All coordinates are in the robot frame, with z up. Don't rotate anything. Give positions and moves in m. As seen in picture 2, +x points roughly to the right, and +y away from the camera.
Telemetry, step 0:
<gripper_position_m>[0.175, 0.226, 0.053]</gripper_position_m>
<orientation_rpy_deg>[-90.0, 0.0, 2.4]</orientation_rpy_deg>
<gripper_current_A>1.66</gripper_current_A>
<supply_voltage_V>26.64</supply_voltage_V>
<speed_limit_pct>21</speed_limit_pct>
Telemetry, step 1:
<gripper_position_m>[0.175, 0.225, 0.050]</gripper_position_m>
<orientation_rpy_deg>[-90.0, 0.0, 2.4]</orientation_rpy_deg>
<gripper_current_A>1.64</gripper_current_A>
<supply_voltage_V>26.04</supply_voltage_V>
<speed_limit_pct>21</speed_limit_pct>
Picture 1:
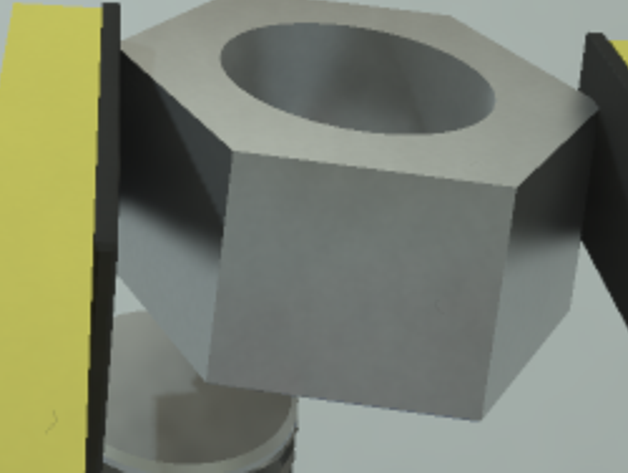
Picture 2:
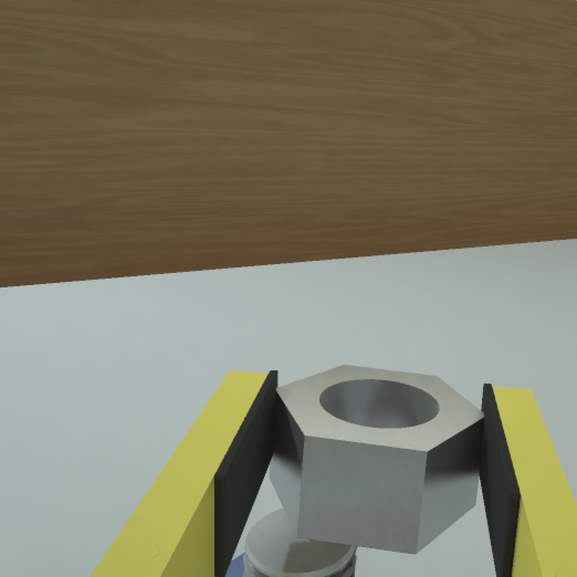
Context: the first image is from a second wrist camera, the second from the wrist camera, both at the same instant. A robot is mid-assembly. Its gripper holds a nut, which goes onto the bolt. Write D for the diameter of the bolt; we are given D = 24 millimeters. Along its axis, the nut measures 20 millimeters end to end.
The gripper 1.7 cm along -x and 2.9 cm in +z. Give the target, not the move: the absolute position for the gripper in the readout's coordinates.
[0.158, 0.225, 0.079]
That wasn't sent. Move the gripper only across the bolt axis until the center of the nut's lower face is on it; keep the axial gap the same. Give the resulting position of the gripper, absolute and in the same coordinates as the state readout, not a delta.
[0.161, 0.221, 0.050]
